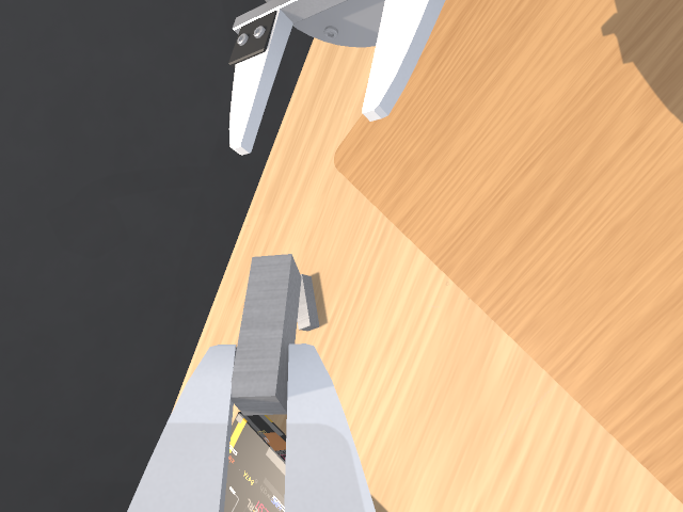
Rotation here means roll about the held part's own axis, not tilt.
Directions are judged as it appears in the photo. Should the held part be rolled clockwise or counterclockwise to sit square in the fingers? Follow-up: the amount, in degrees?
clockwise, 13°

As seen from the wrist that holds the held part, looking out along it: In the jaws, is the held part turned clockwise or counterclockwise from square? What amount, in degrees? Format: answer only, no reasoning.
counterclockwise, 13°

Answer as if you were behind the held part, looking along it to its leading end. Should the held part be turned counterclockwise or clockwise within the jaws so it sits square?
clockwise

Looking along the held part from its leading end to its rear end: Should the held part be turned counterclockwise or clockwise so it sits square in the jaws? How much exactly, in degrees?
counterclockwise, 13°
